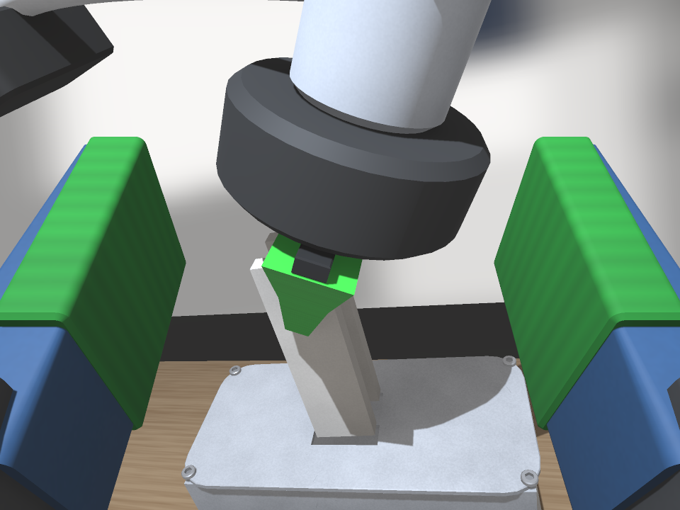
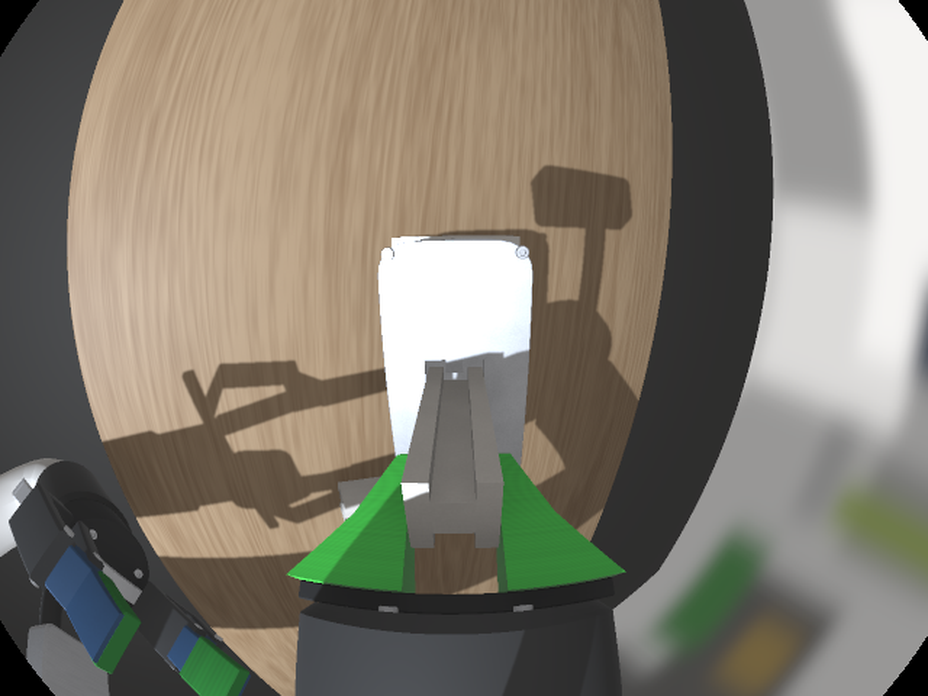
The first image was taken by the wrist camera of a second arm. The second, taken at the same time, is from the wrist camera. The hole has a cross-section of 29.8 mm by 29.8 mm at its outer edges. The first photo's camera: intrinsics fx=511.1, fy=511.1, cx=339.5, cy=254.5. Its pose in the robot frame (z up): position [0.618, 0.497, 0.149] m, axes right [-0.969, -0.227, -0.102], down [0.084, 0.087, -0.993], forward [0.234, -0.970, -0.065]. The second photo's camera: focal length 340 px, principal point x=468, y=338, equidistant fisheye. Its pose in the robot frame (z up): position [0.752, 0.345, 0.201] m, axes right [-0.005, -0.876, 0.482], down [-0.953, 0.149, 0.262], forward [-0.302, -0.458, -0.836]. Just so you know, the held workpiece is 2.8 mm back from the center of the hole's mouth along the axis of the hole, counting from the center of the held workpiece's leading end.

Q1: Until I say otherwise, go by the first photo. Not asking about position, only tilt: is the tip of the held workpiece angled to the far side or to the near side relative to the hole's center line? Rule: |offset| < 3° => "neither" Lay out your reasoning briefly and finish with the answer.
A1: If it were straight, the held workpiece would be seen about 43° from end-on
It's seen about 44° from end-on
Its rear end leans 44 - 43 = 1° to the far side, so its tip points to the near side
So: neither
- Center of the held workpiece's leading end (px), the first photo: x=349, y=412
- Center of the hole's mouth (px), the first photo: x=348, y=417
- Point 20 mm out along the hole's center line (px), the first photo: x=340, y=386
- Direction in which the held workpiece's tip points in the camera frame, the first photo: [0.24, 0.84, 0.49]
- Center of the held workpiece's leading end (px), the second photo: x=455, y=391
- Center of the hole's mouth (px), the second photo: x=454, y=386
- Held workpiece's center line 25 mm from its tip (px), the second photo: x=455, y=413
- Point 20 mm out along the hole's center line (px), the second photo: x=454, y=405
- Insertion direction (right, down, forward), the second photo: [-0.03, -0.30, 0.95]
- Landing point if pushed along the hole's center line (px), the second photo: x=455, y=388
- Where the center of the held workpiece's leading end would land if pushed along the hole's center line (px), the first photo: x=351, y=416
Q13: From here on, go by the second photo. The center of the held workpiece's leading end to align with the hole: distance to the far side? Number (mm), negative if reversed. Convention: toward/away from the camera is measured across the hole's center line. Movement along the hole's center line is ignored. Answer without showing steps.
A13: -1.1
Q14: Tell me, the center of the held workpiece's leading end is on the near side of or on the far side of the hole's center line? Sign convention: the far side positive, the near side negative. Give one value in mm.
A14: 1.1
